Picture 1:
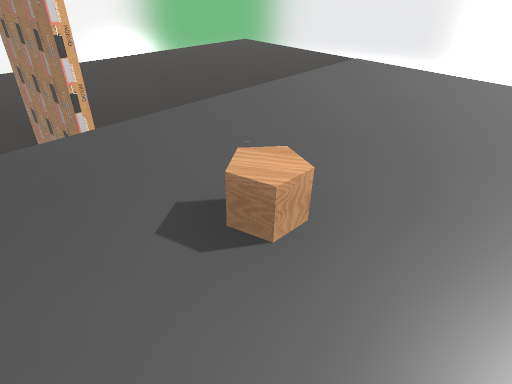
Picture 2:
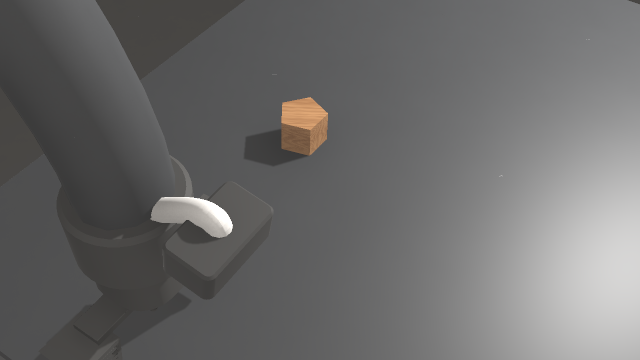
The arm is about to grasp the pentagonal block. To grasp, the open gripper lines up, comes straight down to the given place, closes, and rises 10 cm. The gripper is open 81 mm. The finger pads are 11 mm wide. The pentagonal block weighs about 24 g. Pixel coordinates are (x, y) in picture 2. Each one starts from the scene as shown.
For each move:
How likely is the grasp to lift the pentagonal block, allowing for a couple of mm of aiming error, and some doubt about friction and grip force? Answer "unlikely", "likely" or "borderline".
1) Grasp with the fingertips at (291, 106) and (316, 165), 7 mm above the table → likely
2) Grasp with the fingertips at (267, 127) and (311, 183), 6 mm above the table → unlikely
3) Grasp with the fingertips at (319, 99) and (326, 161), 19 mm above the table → borderline
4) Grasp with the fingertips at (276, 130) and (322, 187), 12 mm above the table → unlikely
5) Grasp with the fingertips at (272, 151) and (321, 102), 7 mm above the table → likely
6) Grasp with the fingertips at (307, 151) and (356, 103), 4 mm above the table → unlikely
